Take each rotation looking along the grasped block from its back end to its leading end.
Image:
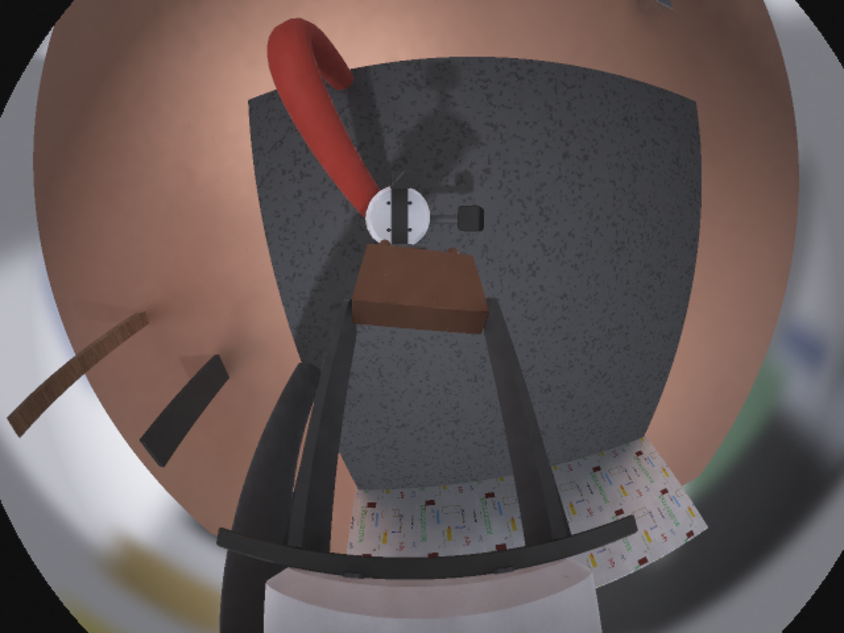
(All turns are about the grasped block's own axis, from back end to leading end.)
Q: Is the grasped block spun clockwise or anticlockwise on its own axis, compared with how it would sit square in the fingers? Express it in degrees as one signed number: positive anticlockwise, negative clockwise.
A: -8
